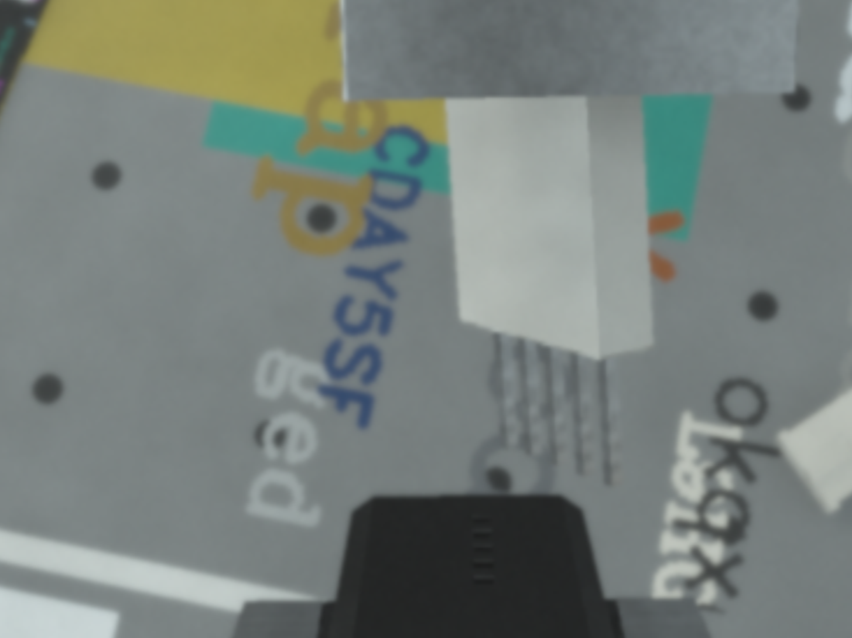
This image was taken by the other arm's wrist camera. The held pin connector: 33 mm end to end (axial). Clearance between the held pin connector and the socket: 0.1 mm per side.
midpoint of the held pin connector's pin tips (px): [559, 463]
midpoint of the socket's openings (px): [482, 547]
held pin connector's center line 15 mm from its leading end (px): [544, 202]
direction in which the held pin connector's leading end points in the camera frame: [0.07, 0.99, 0.16]
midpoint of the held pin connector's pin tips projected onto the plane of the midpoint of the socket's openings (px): [559, 554]
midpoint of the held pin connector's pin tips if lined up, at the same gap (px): [482, 457]

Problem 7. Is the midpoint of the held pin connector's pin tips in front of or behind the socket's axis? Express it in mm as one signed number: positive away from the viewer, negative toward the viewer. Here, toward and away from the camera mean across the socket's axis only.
-1.1

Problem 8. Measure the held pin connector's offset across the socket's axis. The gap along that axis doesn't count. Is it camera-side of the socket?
Yes.

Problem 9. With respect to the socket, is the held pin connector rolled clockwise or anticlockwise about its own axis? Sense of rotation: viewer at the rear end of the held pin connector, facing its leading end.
anticlockwise

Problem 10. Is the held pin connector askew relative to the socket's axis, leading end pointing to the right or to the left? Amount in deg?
3.1 degrees right
